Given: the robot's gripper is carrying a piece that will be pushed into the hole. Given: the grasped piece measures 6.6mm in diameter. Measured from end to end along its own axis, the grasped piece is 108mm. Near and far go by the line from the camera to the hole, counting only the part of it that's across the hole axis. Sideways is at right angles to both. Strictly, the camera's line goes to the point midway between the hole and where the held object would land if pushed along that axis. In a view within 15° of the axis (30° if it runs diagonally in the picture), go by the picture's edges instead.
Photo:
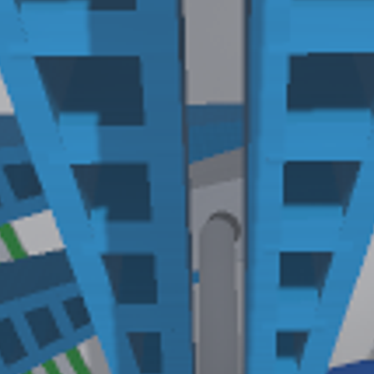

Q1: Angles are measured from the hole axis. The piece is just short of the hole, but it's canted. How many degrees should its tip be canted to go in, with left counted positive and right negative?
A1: -10°

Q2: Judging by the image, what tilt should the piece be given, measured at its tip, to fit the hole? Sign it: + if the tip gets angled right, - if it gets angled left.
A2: 10°

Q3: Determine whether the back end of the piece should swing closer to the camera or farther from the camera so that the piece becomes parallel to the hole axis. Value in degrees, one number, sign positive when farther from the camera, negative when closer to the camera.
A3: 5

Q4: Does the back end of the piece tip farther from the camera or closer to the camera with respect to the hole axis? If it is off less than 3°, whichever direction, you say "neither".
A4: Closer

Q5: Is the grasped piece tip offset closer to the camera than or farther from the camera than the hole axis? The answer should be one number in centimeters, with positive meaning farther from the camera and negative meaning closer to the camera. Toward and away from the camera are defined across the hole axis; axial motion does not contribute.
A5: -0.37

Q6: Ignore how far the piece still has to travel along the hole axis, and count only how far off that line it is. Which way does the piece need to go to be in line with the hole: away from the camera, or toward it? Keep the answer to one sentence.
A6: It needs to go away from the camera.
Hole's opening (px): (223, 229)
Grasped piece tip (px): (217, 236)
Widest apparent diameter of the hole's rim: 37 px
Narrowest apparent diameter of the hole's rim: 34 px
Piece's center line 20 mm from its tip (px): (217, 288)
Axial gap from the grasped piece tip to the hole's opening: 1.04 cm
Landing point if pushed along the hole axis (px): (227, 211)
